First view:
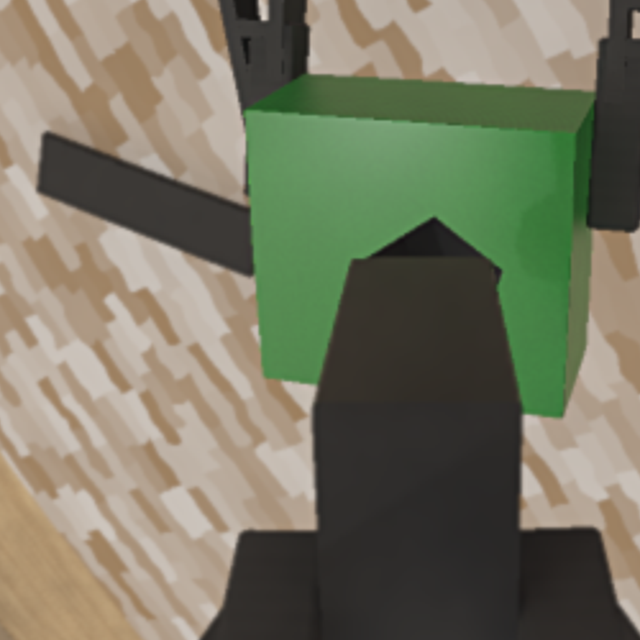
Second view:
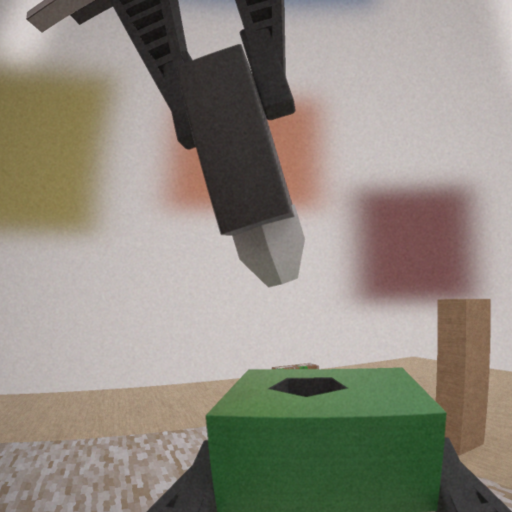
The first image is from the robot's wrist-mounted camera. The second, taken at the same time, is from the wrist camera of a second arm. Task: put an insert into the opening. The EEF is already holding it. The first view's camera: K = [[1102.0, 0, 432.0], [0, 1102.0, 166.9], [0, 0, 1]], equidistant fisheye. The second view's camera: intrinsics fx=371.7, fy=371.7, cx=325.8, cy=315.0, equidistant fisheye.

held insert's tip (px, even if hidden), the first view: (422, 374)
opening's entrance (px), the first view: (434, 284)
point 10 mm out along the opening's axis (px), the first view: (414, 313)
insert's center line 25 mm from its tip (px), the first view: (421, 462)
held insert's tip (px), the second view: (283, 282)
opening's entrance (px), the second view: (308, 385)
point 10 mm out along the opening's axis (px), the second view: (307, 347)
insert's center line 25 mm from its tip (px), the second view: (254, 187)
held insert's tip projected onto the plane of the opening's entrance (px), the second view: (285, 385)
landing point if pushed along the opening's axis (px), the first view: (473, 289)

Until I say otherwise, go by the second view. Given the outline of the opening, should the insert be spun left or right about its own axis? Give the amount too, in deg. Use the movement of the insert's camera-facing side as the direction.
1 degree left

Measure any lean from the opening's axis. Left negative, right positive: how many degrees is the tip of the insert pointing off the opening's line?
16°

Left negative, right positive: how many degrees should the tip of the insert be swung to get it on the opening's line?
-16°

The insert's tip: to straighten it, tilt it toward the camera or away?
Toward, by 7°.

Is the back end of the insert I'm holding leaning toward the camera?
Yes.

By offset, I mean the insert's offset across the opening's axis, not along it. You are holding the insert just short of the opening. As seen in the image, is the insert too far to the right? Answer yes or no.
No

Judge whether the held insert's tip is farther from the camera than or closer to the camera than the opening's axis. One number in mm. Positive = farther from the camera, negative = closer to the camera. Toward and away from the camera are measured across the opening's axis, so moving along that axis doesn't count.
+0.6
